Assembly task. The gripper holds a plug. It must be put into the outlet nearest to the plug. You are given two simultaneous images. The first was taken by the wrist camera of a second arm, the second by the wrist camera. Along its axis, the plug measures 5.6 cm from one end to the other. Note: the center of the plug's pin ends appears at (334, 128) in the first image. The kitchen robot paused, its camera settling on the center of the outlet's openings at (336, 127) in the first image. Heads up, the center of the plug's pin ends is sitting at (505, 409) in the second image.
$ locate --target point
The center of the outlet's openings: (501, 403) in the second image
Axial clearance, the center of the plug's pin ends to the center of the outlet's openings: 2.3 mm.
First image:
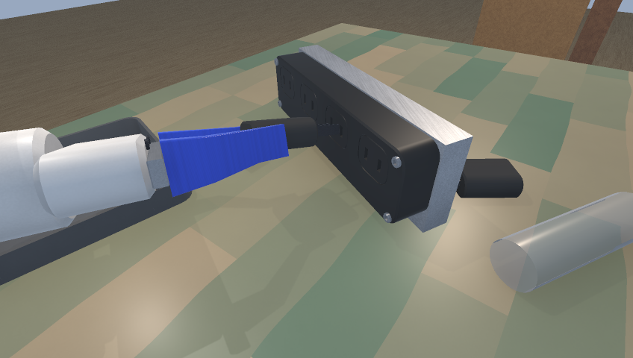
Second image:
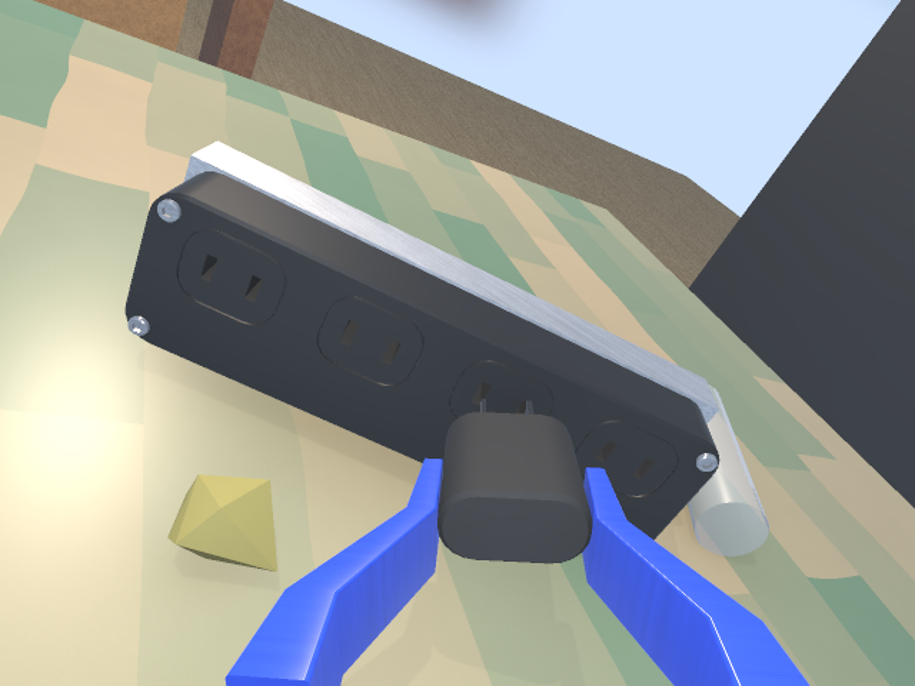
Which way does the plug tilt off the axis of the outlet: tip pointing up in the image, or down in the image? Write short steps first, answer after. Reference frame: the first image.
Tip at (334, 128)
30 mm back along its center line: (289, 132)
If it were straight, that would be at (289, 140)
The difference has a component of 7.2 px up in the image
At about 1.7 px/mm, that's 7.2 / 1.7 = 4.2 mm
Its rear end leans asin(4.2 / 30) = 8° that way, so its tip points down in the image
Answer: down

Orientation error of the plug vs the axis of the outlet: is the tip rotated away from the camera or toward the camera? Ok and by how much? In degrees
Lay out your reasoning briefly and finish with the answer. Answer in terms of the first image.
If it were straight, the plug would be seen about 65° from end-on
It's seen about 61° from end-on
Its rear end leans 65 - 61 = 4° toward the camera, so its tip points away from the camera
Answer: away, 4 degrees

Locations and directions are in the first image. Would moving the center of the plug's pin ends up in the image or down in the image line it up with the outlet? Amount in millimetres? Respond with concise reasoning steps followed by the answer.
Tip at (334, 128), outlet at (336, 127)
Gap along the axis ≈ 2.3 mm
Pushed straight in, it lands at (337, 127)
Its miss has a component of 1.1 px down in the image
Scale that way ≈ 1.59 px/mm
Offset = 1.1 / 1.59 = 0.7 mm
Answer: up, 0.7 mm

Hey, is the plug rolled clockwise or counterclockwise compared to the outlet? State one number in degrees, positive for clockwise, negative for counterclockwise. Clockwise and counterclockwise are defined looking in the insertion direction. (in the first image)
-24

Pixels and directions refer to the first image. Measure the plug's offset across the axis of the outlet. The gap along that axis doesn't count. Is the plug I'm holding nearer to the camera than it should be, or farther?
It's nearer than it should be.
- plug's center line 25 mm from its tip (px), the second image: (509, 454)
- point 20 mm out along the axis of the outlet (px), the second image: (498, 446)
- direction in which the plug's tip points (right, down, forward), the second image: [0.04, -0.34, 0.94]
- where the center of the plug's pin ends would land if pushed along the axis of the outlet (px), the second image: (505, 404)
